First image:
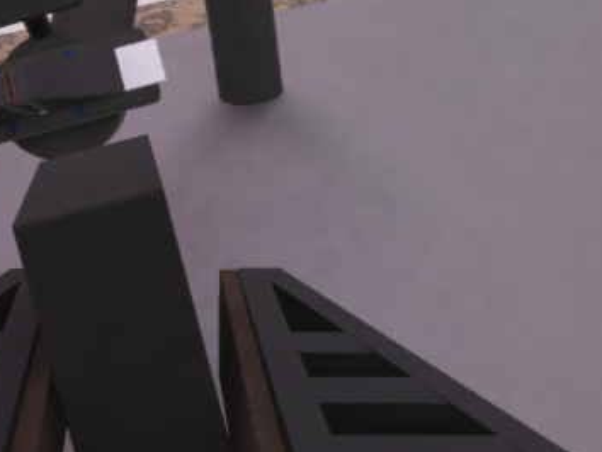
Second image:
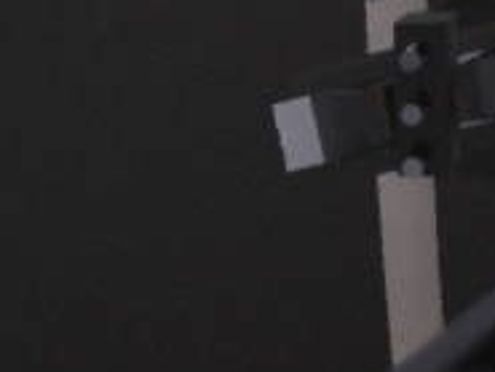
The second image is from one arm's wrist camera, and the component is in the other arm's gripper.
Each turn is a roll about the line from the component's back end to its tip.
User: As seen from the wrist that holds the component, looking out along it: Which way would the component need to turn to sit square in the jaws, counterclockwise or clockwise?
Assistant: Clockwise
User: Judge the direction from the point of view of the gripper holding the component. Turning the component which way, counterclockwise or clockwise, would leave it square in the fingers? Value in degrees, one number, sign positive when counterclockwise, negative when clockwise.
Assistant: -13.8
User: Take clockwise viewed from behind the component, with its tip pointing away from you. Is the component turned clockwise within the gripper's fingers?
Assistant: No
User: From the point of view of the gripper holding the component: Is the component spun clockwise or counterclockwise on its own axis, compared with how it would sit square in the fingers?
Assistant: Counterclockwise
